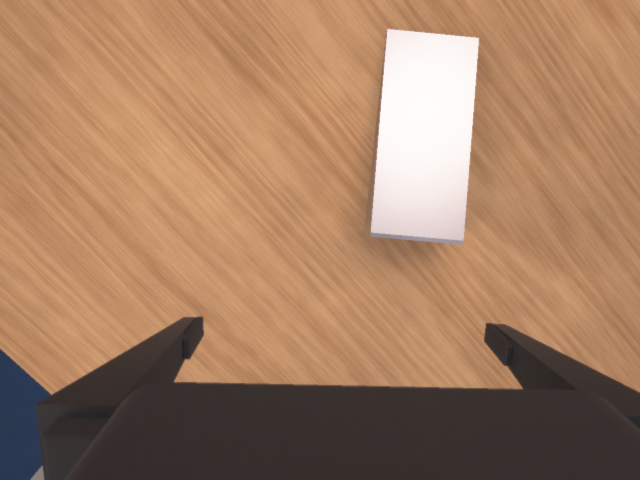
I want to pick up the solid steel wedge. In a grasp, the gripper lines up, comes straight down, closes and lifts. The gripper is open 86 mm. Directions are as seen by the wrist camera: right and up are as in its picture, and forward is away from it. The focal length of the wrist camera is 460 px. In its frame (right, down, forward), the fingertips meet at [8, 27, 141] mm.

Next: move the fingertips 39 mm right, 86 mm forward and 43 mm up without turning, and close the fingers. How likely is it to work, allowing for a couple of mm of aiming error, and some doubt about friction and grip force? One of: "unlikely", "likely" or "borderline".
likely

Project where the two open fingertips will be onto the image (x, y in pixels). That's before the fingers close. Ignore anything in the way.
[327, 205] and [501, 210]

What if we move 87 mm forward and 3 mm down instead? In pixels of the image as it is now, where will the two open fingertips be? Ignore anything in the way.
[248, 298] and [421, 302]

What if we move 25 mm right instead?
[284, 325] and [564, 332]

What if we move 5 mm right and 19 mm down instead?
[220, 388] and [500, 393]

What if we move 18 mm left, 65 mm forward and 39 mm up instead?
[201, 210] and [393, 215]
